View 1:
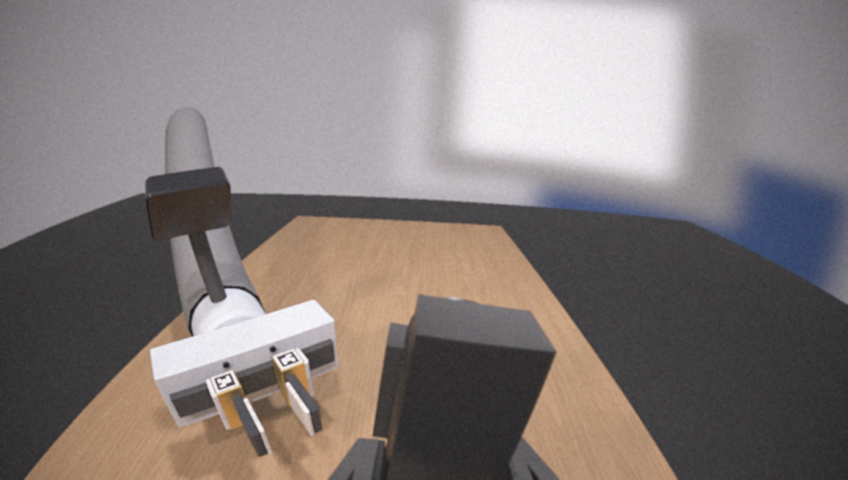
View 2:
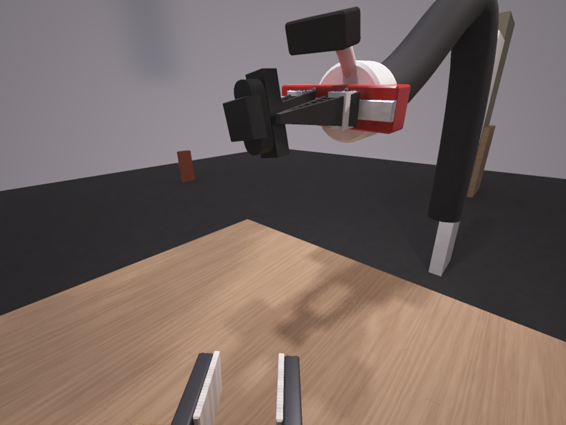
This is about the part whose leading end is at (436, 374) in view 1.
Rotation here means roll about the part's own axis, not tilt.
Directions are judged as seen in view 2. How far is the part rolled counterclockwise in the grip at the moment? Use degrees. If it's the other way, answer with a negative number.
+11
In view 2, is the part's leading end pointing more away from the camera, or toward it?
Toward
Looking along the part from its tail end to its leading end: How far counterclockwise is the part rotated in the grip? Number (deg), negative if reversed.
-11
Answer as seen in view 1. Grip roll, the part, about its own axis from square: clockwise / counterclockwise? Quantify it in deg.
Clockwise, 11 degrees
